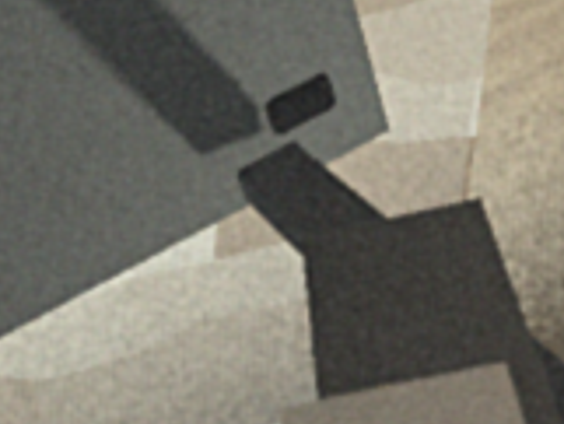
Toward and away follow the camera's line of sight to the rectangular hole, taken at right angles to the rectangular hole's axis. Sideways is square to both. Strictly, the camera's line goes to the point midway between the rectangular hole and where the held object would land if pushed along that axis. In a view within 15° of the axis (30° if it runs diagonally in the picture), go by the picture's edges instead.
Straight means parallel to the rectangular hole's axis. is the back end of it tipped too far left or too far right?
right
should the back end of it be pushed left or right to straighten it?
left
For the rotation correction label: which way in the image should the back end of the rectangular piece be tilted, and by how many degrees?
Left, 4°
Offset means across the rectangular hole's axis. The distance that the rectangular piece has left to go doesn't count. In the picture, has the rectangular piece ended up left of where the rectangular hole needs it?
Yes
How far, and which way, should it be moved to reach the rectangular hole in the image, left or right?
9.4 mm right
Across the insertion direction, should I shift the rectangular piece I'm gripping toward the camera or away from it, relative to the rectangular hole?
I should shift it toward the camera.
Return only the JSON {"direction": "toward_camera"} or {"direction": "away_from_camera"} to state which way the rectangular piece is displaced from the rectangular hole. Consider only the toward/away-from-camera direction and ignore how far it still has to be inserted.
{"direction": "away_from_camera"}
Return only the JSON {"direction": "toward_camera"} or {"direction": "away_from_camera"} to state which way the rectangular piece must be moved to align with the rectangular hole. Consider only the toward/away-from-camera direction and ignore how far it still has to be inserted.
{"direction": "toward_camera"}
